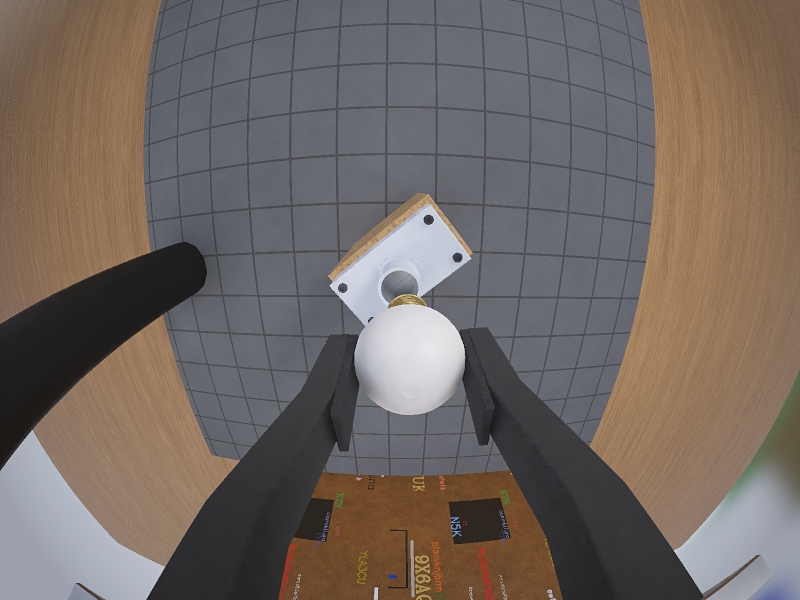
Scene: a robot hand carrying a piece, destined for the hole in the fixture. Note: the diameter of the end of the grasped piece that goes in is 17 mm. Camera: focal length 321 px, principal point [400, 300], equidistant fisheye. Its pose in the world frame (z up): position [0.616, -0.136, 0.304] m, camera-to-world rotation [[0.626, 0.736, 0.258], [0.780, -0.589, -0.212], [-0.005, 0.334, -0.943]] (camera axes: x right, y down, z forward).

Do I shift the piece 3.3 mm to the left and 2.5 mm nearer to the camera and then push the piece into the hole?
Yes. It's already straight, so go ahead.
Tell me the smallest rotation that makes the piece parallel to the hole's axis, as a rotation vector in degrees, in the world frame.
[0, 0, 0]
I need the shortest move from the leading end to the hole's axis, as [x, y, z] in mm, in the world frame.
[-4.0, -1.1, 0.0]
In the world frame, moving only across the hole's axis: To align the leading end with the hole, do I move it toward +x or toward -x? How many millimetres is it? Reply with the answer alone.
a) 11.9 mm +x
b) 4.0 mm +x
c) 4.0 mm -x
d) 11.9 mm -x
c
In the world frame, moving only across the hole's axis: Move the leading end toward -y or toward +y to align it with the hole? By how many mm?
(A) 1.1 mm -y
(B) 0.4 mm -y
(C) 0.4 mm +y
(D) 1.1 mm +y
A
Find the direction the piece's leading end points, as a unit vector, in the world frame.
[0.00, 0.00, -1.00]
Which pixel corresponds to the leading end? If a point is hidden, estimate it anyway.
[407, 312]
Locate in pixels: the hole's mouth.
[399, 288]
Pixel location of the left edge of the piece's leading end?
[388, 313]
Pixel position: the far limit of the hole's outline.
[400, 306]
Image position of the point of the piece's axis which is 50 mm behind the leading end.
[410, 385]
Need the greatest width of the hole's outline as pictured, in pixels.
37 px
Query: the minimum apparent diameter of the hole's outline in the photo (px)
36 px
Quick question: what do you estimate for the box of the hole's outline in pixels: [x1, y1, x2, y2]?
[380, 270, 418, 306]
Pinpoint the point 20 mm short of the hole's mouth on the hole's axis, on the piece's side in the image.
[399, 303]
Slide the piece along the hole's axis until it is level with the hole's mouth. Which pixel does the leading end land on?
[406, 293]
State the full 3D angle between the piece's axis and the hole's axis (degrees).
0°
